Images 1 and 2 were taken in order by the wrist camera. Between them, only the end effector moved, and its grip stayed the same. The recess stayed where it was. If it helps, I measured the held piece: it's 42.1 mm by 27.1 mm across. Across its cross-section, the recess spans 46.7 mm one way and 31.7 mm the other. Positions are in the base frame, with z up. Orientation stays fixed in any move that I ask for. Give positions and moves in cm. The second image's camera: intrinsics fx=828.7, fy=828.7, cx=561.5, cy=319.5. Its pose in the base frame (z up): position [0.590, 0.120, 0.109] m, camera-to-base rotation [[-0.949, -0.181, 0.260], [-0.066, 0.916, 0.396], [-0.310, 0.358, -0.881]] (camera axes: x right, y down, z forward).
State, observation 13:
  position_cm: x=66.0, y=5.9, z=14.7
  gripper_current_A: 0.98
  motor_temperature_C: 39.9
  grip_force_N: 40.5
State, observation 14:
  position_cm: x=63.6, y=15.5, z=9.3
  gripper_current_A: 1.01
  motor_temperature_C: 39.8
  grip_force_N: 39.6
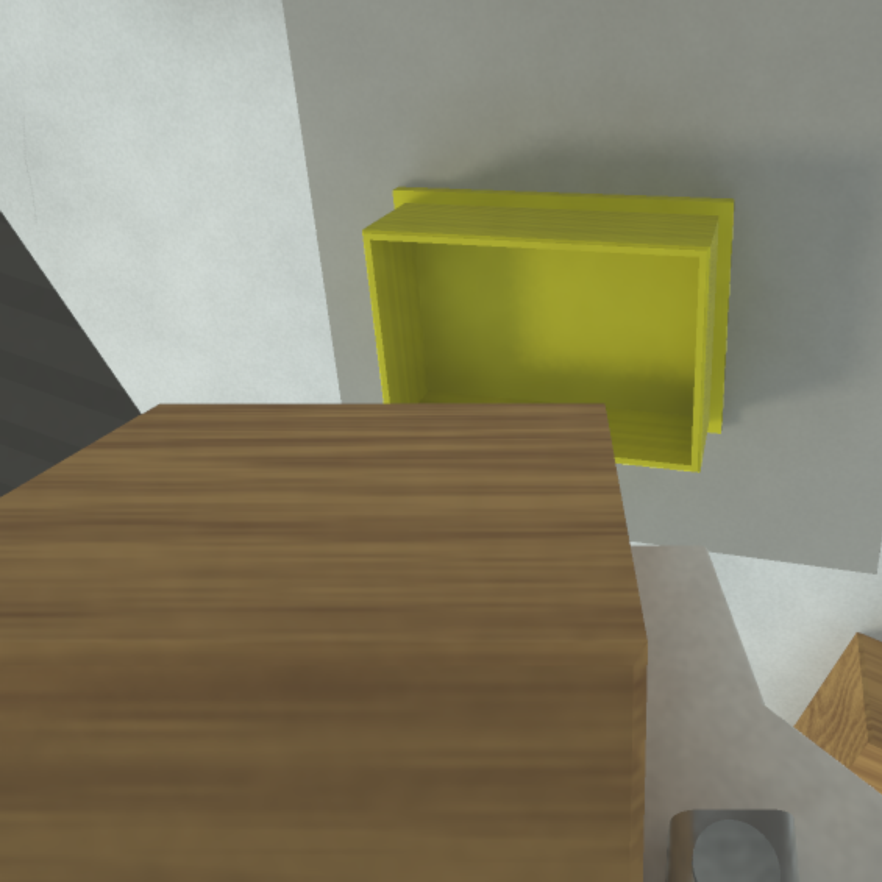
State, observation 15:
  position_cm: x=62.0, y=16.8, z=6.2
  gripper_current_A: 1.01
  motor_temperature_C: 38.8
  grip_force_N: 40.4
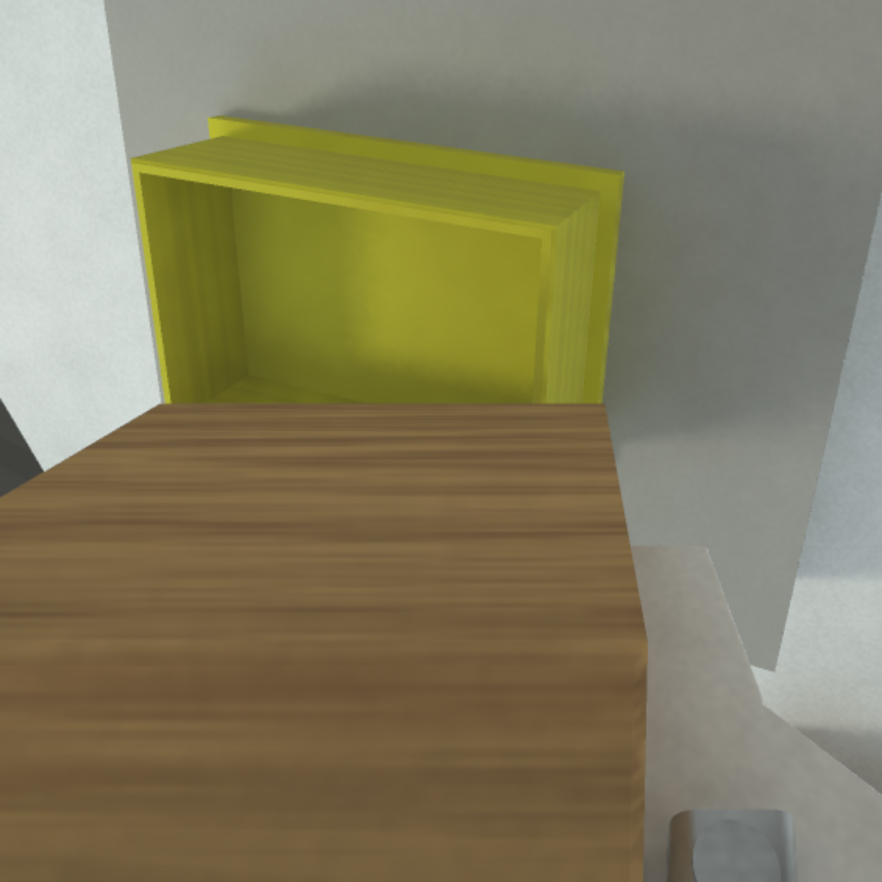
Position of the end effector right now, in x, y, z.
x=62.0, y=16.8, z=6.2
